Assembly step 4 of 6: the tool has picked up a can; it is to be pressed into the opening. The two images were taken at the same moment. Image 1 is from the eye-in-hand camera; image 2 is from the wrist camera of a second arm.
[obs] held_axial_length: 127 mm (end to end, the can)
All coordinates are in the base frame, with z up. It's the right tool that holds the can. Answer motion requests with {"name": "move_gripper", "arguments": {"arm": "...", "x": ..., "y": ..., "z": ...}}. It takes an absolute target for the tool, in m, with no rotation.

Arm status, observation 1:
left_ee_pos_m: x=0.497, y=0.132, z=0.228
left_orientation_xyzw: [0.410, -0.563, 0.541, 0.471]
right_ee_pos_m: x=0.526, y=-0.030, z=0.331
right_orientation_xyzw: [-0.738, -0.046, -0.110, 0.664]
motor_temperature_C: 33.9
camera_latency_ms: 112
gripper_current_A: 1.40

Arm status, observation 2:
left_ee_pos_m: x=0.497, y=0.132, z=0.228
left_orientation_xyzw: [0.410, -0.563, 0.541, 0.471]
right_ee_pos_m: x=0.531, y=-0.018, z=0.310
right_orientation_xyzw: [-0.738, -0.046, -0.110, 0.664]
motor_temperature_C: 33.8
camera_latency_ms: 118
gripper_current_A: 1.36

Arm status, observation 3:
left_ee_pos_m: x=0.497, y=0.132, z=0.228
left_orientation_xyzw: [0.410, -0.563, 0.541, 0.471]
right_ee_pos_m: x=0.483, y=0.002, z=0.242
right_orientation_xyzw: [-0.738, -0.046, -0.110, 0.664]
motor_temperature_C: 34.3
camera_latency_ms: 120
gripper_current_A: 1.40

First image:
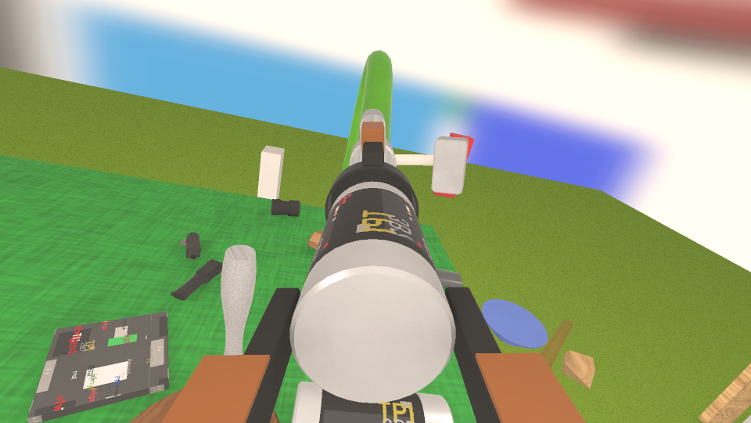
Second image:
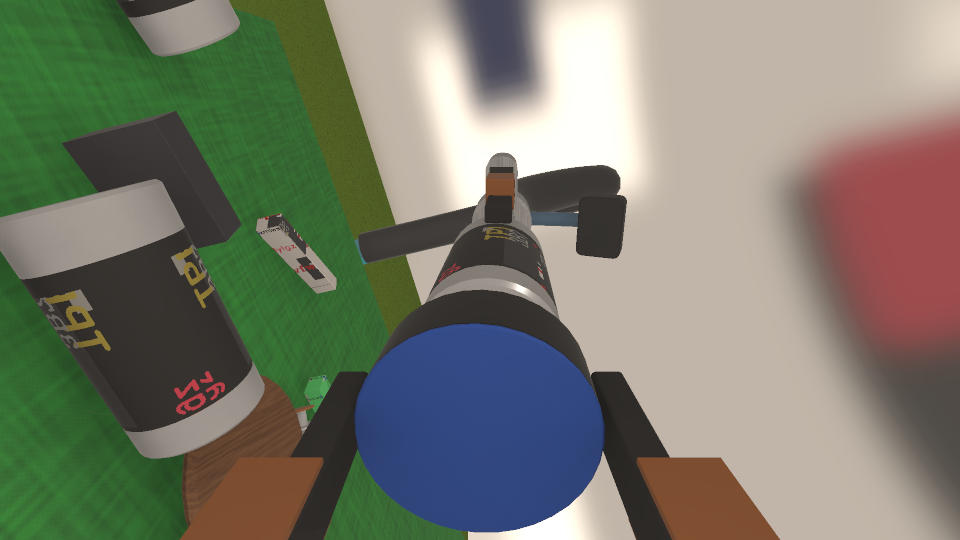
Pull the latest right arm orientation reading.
[-0.738, -0.046, -0.110, 0.664]
